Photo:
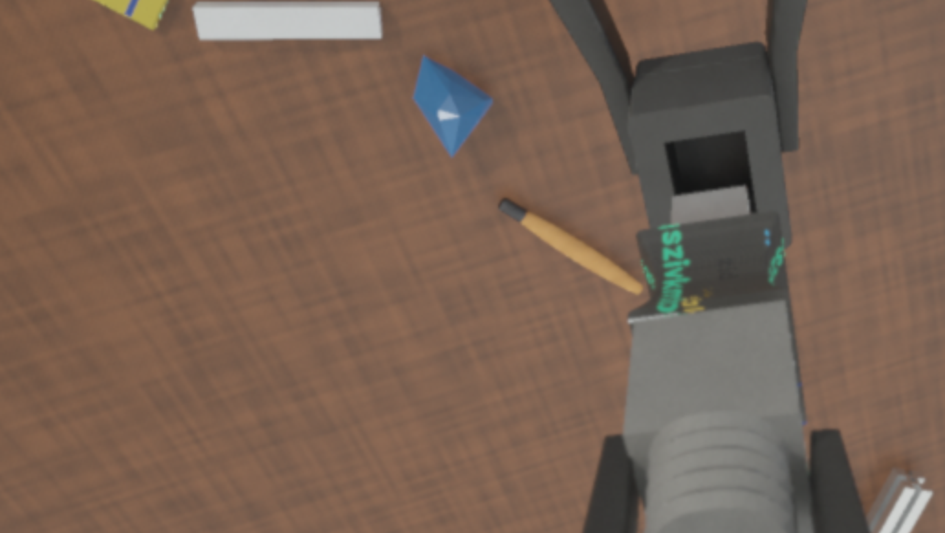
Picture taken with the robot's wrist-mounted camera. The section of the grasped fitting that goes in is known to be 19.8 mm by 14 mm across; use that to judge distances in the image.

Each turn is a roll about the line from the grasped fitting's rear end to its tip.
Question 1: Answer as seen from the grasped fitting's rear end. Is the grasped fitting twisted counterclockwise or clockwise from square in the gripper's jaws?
Counterclockwise
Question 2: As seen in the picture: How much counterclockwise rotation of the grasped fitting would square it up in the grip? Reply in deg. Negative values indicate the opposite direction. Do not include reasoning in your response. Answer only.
-7
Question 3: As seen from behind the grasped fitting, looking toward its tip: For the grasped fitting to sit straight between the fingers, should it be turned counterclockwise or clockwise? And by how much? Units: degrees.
7 deg clockwise
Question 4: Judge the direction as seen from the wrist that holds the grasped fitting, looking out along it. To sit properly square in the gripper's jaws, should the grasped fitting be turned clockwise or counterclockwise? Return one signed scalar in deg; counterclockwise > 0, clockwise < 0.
-7
